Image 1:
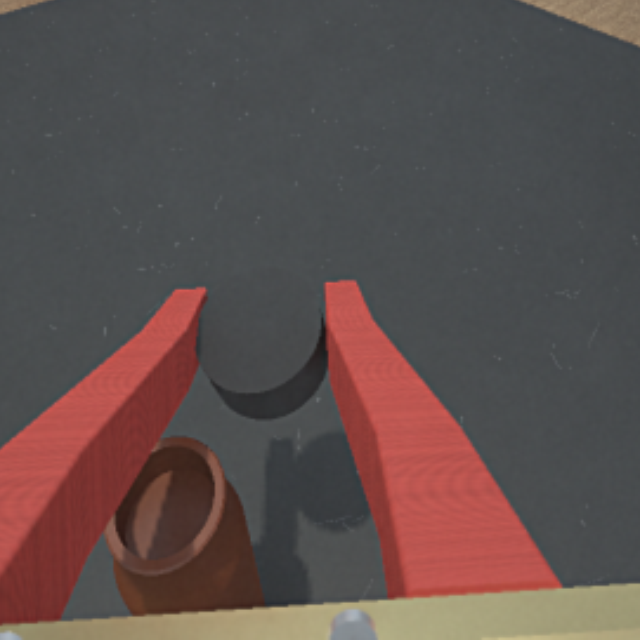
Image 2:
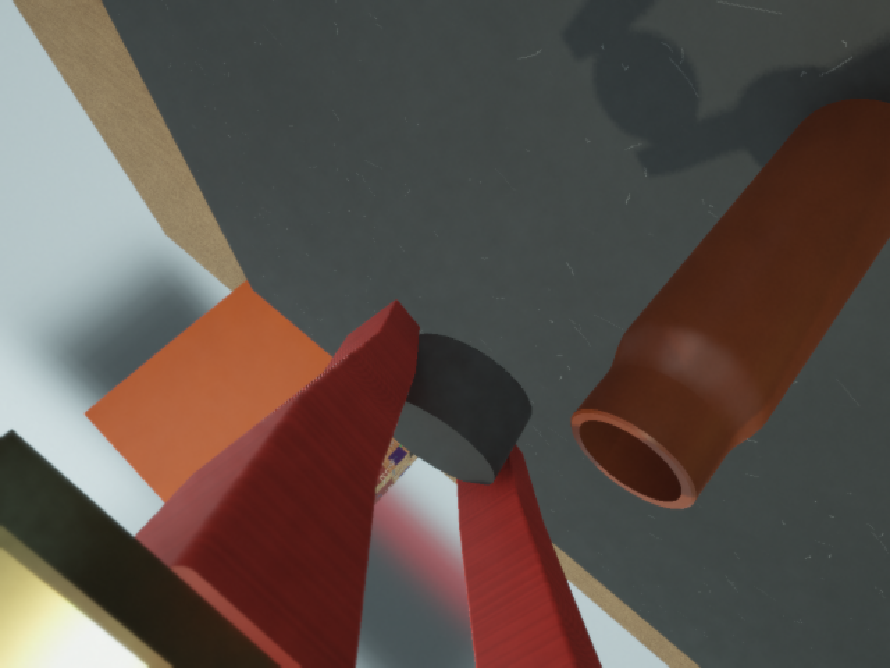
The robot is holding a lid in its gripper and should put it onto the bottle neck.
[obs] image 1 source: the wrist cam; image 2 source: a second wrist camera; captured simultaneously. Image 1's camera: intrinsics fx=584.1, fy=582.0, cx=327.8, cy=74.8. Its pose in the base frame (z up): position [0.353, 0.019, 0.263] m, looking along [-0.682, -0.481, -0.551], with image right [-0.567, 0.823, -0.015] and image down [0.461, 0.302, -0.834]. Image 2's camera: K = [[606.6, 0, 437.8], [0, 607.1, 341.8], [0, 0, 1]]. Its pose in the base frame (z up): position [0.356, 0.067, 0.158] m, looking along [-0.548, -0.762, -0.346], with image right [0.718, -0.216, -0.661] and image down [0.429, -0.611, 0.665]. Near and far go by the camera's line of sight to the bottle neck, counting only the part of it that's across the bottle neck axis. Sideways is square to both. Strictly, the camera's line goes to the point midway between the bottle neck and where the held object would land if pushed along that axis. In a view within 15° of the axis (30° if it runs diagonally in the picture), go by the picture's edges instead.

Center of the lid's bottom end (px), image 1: (270, 354)
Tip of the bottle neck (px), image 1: (165, 498)
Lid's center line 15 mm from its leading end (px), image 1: (259, 329)
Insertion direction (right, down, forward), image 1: [0.02, 0.83, 0.55]
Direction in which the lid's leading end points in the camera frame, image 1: [0.13, 0.75, 0.65]
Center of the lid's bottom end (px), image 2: (468, 380)
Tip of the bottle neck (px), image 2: (627, 461)
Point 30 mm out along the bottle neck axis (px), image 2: (535, 583)
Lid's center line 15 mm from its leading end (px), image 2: (435, 432)
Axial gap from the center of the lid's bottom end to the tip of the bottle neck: 2.9 mm
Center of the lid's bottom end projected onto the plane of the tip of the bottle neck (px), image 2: (476, 371)
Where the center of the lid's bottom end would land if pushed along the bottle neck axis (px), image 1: (271, 360)

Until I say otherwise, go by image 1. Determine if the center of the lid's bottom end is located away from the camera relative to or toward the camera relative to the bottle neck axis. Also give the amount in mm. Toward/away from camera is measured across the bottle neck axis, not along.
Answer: Away, 23.0 mm

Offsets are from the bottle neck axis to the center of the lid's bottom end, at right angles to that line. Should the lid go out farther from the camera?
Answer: No

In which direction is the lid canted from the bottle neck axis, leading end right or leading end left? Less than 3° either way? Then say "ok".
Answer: Right

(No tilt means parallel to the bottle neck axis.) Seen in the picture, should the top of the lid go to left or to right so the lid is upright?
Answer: right

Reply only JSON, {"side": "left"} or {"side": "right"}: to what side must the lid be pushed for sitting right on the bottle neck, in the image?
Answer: {"side": "left"}

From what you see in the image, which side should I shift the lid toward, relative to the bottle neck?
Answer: The left

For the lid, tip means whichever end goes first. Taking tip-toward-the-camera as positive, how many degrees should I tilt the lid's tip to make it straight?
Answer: 4.5 degrees

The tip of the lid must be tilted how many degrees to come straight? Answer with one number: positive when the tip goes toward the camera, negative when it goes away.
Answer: +4.5°

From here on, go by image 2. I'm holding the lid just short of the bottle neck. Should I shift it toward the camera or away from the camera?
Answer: I should shift it toward the camera.

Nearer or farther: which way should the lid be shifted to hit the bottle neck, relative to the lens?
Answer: Nearer
